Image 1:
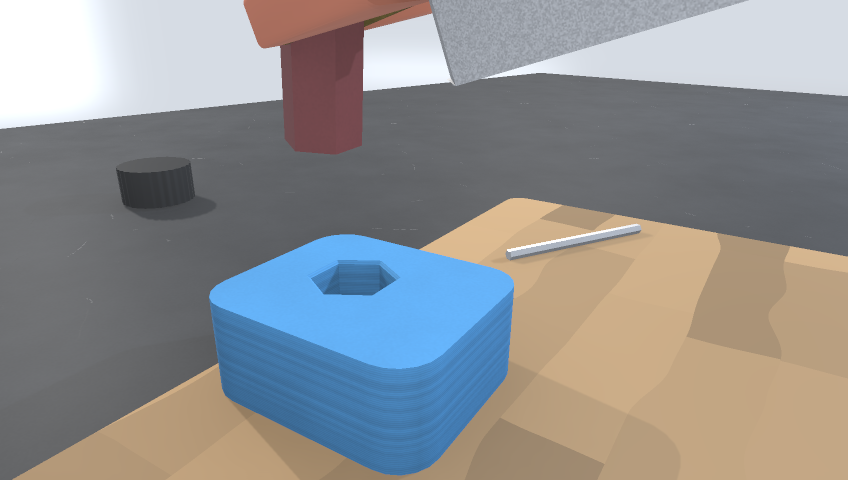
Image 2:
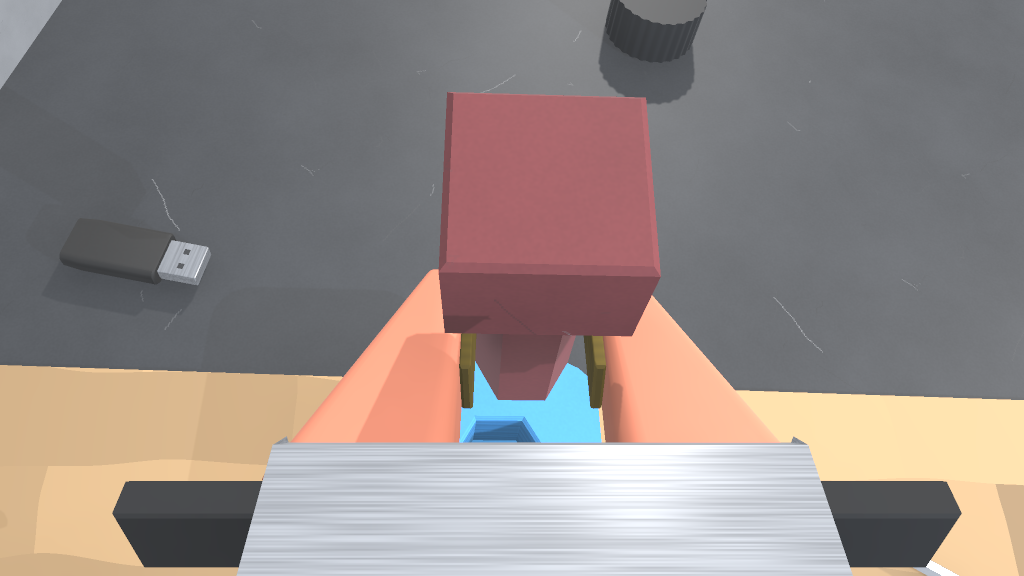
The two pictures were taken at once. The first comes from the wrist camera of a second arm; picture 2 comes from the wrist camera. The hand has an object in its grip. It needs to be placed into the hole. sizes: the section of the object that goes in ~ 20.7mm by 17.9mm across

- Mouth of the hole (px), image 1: [353, 276]
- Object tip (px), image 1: [323, 142]
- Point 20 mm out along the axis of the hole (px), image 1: [350, 207]
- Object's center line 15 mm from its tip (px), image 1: [322, 85]
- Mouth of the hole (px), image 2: [500, 457]
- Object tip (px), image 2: [521, 361]
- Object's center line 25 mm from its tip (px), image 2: [527, 318]
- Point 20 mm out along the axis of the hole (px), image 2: [507, 429]
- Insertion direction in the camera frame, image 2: [-0.10, 0.51, 0.85]
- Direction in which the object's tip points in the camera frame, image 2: [-0.04, 0.42, 0.91]
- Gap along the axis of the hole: 35.9 mm
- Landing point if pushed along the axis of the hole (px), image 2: [506, 420]
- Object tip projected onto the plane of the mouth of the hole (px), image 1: [330, 266]
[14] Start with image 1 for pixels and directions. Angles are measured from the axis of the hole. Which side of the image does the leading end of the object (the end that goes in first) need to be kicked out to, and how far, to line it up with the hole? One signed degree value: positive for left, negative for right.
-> -2°
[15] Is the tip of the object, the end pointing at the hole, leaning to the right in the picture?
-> No
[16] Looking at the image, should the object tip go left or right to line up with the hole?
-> Right
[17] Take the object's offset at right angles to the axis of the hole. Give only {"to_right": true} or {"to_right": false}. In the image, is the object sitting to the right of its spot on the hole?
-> {"to_right": false}
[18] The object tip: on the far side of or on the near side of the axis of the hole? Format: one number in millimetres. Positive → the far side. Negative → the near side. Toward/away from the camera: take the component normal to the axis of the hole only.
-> 7.9
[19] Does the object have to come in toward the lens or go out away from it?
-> in
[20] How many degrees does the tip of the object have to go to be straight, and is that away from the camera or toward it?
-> 7°, toward the camera
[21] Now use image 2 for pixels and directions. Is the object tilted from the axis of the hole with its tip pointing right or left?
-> Right
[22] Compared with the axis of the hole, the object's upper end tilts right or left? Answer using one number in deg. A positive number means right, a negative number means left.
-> -2
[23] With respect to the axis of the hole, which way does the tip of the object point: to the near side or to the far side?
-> Far side
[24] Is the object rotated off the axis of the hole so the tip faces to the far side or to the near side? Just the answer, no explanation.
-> Far side
